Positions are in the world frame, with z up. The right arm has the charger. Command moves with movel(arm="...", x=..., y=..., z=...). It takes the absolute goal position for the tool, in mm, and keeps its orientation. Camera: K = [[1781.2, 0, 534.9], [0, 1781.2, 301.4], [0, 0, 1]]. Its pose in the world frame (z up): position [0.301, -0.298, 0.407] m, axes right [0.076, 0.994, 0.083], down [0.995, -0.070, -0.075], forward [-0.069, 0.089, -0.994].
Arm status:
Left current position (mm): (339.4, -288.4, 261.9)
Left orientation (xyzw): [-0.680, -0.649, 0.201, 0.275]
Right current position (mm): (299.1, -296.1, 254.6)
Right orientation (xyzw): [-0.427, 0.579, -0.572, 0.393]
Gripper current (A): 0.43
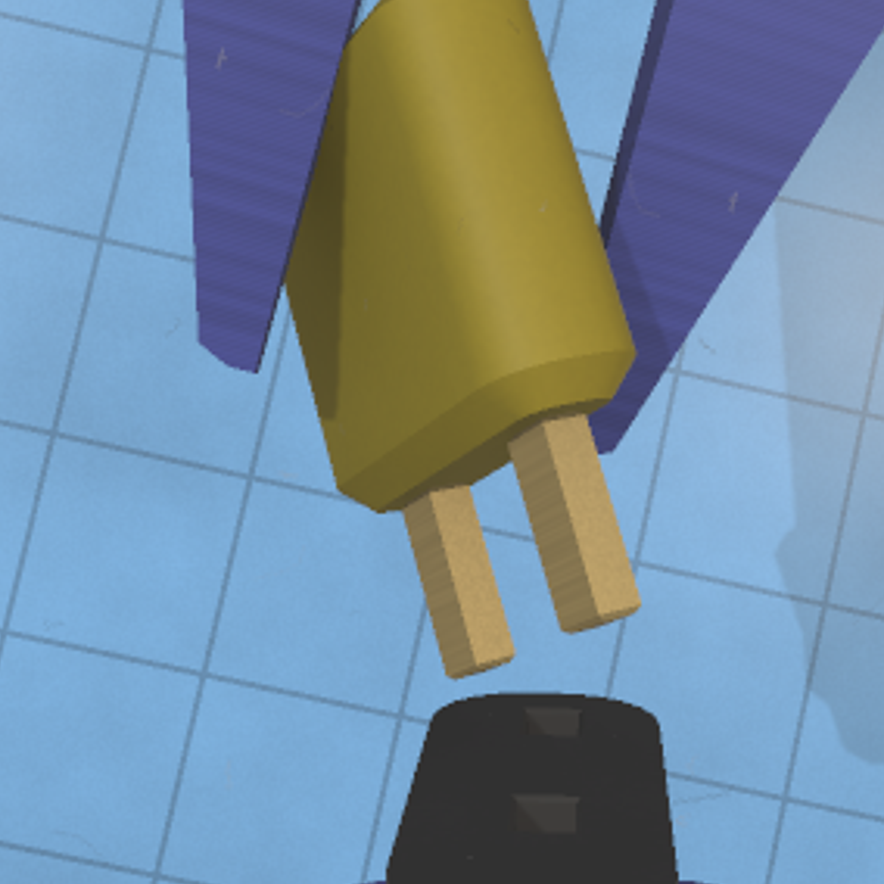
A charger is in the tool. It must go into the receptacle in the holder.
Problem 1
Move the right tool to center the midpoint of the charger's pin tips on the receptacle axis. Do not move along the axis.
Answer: movel(arm="right", x=300.1, y=-295.8, z=261.2)
